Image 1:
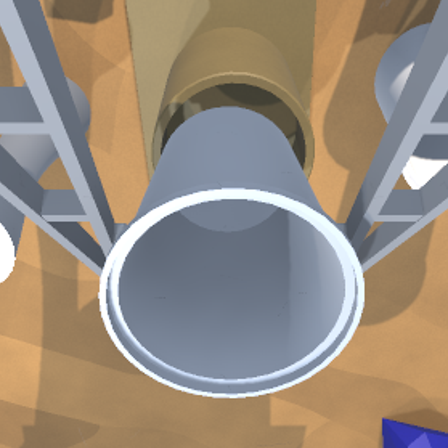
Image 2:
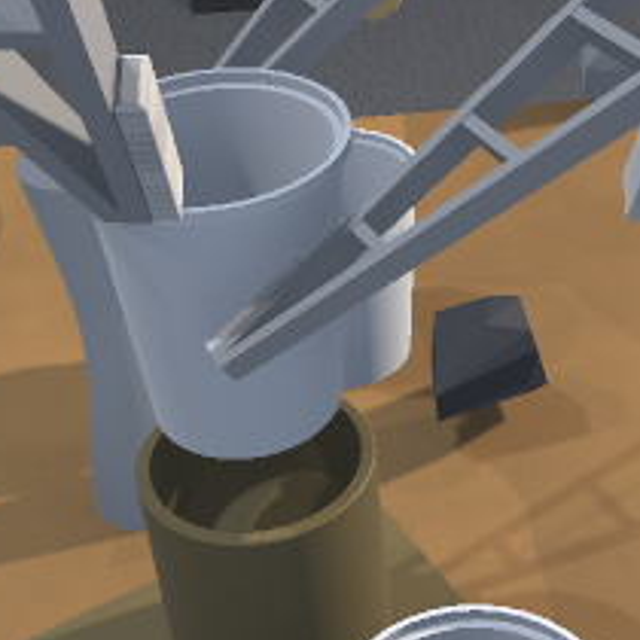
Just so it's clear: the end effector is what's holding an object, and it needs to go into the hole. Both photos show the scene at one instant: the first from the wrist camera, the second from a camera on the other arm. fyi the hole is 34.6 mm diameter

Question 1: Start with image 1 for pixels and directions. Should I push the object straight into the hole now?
Yes. It's lined up and straight, so slide it straight in.

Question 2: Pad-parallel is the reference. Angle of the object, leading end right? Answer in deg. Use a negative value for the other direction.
0

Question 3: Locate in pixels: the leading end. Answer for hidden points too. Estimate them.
[227, 174]

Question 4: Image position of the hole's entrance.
[233, 158]

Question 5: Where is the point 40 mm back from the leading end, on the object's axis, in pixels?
[230, 280]

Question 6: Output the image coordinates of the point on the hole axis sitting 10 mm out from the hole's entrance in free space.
[234, 176]

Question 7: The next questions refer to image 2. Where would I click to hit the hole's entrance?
[255, 455]

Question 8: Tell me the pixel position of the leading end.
[248, 394]

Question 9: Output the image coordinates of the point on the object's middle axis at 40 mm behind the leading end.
[215, 179]

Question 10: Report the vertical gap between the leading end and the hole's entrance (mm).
11.3 mm

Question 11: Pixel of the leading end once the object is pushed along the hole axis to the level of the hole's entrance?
[256, 447]

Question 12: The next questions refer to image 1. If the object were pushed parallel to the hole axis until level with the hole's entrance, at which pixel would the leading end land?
[226, 154]
